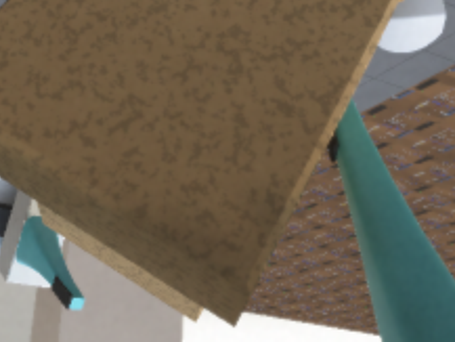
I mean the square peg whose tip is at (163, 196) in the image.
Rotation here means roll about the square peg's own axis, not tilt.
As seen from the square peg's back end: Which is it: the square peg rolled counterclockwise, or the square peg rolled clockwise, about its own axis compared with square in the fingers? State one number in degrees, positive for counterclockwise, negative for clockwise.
-32

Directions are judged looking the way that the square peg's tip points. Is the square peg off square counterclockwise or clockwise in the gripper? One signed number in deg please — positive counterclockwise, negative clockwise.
-32

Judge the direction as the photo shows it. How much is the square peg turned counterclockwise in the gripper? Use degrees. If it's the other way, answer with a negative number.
-32
